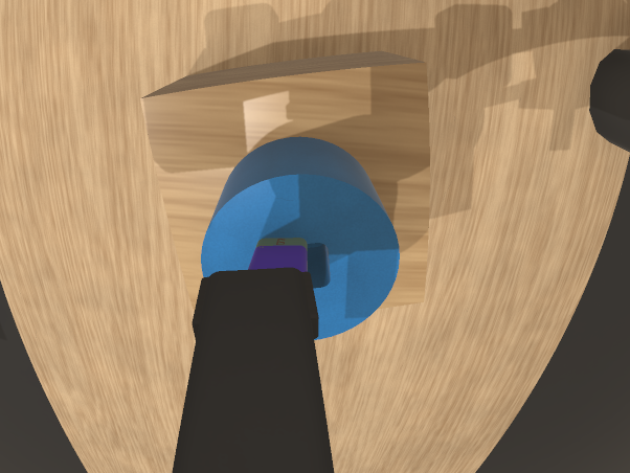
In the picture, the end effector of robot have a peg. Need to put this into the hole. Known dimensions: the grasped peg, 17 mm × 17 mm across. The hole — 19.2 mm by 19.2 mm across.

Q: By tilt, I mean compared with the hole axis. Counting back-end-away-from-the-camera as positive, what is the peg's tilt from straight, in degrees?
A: -11 degrees

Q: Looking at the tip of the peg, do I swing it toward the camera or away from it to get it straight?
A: Toward

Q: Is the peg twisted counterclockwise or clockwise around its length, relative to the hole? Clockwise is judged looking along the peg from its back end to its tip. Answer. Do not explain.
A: Clockwise

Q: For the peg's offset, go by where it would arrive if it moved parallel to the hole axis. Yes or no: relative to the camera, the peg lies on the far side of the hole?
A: No

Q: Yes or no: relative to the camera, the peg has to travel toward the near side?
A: No

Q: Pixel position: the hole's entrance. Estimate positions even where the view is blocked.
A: (302, 267)

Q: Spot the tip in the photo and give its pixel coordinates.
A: (282, 260)

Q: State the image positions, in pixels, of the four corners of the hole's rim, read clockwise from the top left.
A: (272, 247), (327, 241), (330, 286), (278, 291)

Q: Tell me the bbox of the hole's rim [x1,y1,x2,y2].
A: [272, 241, 330, 291]

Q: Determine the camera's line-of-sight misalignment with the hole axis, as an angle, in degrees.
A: 33

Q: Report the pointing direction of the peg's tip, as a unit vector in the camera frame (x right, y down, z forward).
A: [0.11, -0.17, 0.98]

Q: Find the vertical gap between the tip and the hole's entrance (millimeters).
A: 2.8

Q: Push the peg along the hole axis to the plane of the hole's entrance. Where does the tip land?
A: (282, 256)

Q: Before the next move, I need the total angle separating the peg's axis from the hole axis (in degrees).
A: 11
